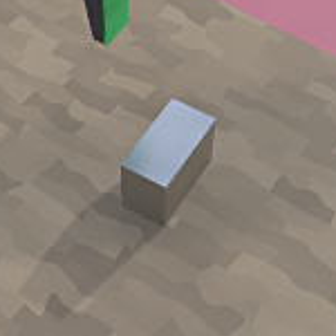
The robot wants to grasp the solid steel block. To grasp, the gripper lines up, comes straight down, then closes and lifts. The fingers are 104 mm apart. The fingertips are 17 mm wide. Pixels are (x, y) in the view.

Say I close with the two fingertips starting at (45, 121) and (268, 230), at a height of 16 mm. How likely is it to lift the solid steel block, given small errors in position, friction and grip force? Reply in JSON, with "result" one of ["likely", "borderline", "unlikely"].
{"result": "likely"}
